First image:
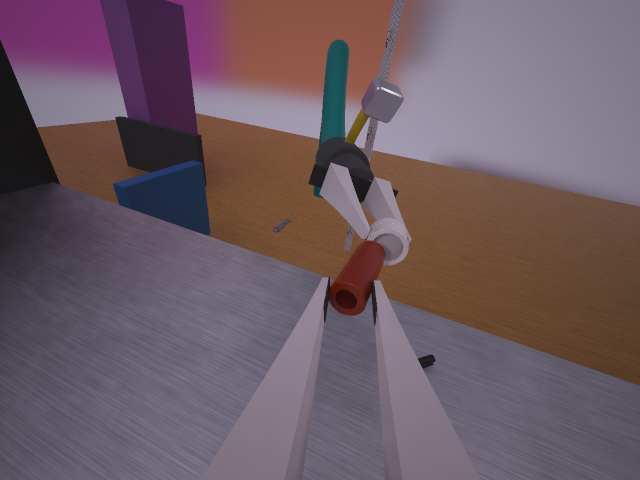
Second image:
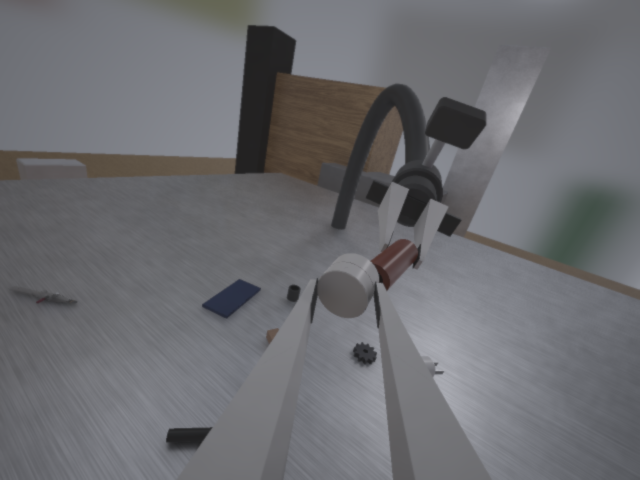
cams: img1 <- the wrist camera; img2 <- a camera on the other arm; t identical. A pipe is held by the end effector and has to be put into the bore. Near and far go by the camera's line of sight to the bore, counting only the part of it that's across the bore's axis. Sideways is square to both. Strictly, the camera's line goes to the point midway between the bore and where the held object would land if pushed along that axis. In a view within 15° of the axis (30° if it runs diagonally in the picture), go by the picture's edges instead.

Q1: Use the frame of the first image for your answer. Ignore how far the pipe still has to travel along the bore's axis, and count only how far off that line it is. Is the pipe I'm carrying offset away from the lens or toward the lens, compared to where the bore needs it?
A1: It's offset away from the lens.
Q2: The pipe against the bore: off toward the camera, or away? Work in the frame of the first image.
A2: away
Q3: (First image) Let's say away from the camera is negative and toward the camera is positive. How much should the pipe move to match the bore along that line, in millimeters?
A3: +1 mm
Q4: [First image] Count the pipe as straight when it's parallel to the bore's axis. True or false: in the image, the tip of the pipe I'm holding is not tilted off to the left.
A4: True
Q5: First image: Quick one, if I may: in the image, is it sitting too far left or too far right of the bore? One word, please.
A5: left
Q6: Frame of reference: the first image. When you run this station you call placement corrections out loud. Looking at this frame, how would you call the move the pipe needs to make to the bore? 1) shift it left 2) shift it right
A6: 2
